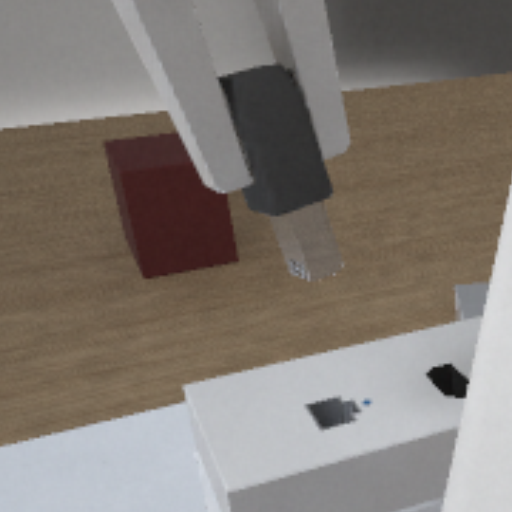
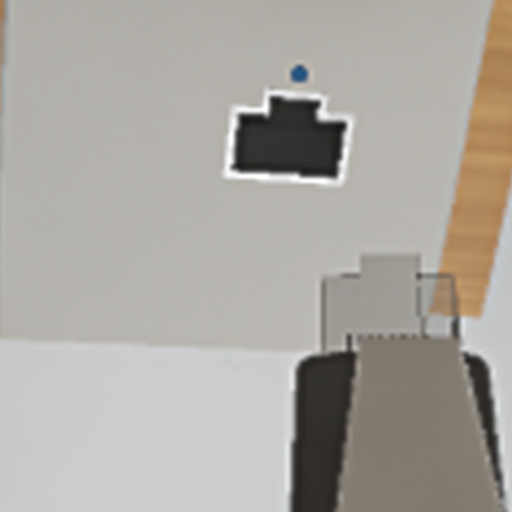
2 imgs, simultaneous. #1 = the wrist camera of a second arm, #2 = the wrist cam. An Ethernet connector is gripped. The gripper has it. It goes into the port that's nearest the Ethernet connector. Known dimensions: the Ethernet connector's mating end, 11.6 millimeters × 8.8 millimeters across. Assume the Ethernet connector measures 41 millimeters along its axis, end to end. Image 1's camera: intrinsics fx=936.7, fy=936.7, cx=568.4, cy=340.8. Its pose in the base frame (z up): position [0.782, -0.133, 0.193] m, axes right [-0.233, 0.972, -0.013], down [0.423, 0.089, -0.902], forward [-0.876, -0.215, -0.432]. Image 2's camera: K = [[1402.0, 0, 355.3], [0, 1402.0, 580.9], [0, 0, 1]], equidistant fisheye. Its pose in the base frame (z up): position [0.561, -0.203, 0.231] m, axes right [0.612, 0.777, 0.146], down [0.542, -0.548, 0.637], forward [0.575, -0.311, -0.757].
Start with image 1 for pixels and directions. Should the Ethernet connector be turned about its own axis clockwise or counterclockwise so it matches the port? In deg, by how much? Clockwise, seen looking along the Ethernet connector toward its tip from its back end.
10 deg clockwise
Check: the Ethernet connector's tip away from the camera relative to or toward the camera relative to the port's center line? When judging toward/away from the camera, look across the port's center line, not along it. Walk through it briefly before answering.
Image 1: tip at (315, 272), port at (330, 413)
Image 2: tip at (387, 302), port at (288, 145)
Let g be the gap along the axis, d the offset away from image 1's camera, and s the offset to the right in image 1
s ≈ 1.0 mm
In image 1 it looks 28.9 mm out along the axis: 0.88 g + 0.48 d = 28.9
In image 2 it looks 4.7 mm across the axis (right is positive): -0.82 d + 0.57 s = 4.7
Solving: g = 35.6 mm, d = -5.0 mm
Answer: Toward
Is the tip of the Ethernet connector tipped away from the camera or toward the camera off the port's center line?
Toward
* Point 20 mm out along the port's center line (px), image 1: (319, 332)
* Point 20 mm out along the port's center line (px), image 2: (310, 221)
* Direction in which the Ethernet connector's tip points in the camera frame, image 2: [0.00, -0.74, 0.67]
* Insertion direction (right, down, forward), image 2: [-0.15, -0.64, 0.76]
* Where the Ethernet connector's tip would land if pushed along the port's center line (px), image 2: (334, 151)
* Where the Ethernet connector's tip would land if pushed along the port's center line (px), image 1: (336, 423)
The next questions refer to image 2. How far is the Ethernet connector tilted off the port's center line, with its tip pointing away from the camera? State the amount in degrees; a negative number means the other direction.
-5
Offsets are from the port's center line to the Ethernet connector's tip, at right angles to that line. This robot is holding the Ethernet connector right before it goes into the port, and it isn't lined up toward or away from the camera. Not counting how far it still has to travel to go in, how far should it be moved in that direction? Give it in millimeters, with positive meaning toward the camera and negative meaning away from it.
+2.3 mm
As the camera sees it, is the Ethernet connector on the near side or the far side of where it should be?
the far side
